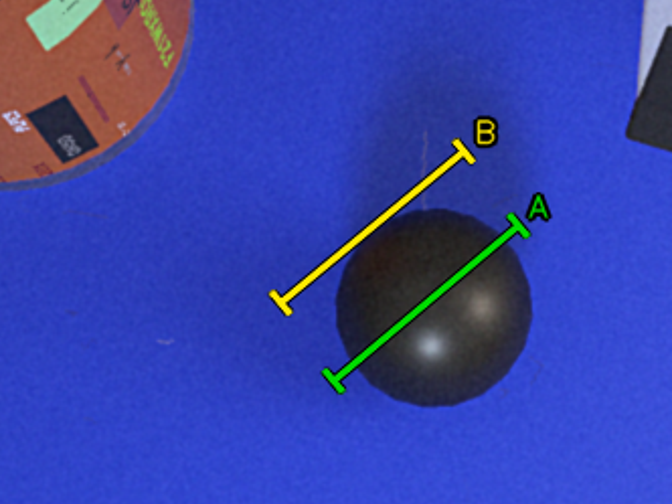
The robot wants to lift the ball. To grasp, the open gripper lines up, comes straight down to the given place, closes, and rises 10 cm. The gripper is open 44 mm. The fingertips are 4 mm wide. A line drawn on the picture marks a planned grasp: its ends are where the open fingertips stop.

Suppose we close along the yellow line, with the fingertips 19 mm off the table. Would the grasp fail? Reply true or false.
true
